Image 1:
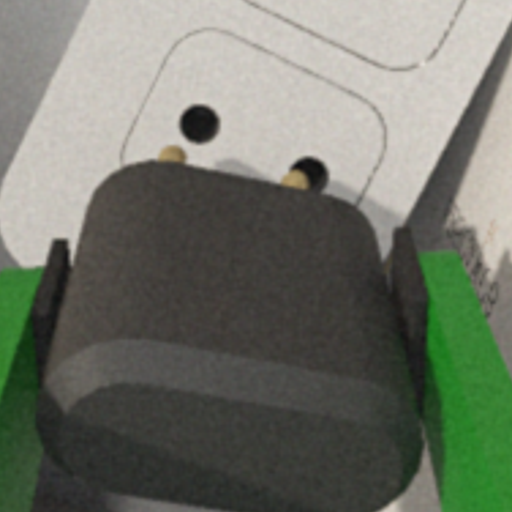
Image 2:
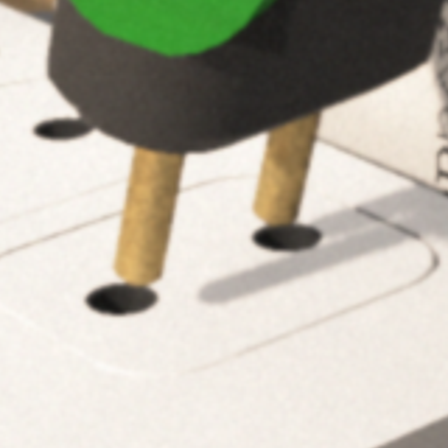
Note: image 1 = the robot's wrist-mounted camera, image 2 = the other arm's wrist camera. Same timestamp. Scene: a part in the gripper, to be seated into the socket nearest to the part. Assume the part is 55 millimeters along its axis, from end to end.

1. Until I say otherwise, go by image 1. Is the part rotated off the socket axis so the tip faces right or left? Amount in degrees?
2.6° left

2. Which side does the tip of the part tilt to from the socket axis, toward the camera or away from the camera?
toward

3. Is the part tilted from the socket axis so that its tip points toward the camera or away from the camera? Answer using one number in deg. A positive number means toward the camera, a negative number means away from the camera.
+11.7

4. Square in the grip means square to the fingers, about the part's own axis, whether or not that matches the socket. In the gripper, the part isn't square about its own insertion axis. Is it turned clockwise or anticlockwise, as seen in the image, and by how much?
clockwise, 15.7°

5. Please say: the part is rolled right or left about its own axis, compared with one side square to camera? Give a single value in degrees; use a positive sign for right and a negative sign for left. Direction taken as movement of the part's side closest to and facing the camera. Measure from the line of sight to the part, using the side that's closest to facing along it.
+14.6

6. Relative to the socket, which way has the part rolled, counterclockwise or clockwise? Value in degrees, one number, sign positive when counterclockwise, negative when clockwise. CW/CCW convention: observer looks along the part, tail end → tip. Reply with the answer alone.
+11.5

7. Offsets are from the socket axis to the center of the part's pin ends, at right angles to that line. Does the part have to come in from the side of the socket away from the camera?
Yes
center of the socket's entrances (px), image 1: [254, 150]
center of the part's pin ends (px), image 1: [234, 169]
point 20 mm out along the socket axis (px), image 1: [252, 195]
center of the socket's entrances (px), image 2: [206, 267]
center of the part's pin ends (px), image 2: [207, 245]
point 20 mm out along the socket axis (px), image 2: [200, 57]
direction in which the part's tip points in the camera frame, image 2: [-0.14, 0.84, 0.53]
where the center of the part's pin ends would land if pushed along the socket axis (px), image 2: [208, 284]
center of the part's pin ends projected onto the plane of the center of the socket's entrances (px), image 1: [234, 161]
